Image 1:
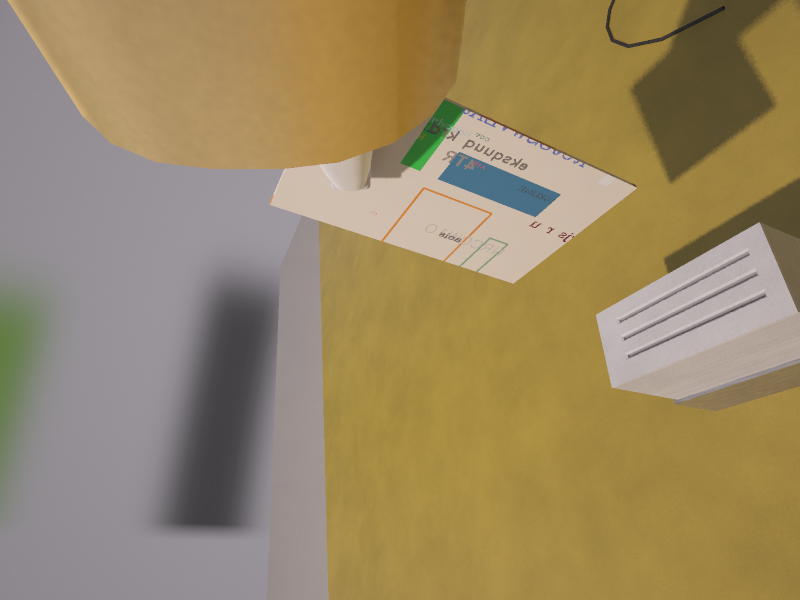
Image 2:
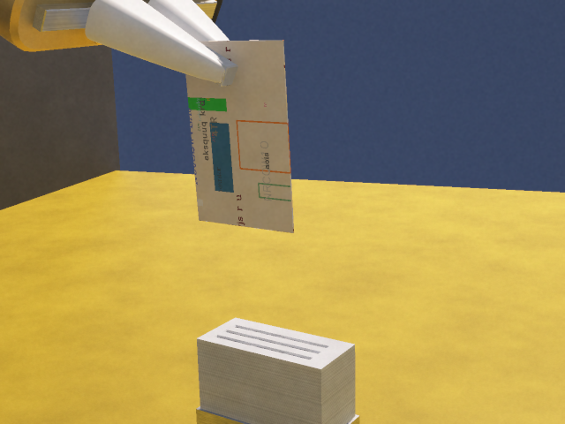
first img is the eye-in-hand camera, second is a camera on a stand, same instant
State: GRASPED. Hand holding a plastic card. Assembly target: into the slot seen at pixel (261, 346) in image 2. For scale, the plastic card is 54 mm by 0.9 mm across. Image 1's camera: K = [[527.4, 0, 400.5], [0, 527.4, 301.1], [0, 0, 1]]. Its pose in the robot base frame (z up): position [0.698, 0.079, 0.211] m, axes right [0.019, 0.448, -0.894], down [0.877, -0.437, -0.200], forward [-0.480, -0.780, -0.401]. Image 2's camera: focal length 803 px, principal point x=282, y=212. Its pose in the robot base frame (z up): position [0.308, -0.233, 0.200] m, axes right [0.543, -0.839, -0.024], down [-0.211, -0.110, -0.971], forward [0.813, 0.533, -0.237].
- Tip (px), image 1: x=567, y=240
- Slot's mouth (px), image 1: x=675, y=290
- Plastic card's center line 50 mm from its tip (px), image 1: x=425, y=187
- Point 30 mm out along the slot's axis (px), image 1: x=615, y=272
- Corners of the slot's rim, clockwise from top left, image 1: x=619, y=318, x=744, y=251, x=745, y=255, x=620, y=321
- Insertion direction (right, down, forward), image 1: [0.89, 0.20, 0.40]
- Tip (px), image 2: x=244, y=226
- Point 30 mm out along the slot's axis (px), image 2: x=259, y=287
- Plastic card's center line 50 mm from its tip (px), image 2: x=237, y=121
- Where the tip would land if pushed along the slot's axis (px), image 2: x=248, y=342
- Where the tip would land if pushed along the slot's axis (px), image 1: x=695, y=282
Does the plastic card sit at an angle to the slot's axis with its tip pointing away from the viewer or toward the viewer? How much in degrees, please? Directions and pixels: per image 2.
Away, 2 degrees
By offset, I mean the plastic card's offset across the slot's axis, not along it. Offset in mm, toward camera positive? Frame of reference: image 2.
-5.2 mm
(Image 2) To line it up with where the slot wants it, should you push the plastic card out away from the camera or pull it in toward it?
Pull in
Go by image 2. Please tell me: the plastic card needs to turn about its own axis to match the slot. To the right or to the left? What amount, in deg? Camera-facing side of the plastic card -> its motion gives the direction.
Left, 1 degree
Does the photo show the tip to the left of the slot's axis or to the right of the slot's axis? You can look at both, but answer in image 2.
Left
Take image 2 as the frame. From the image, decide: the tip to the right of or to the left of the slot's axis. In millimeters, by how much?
Left, 6.1 mm
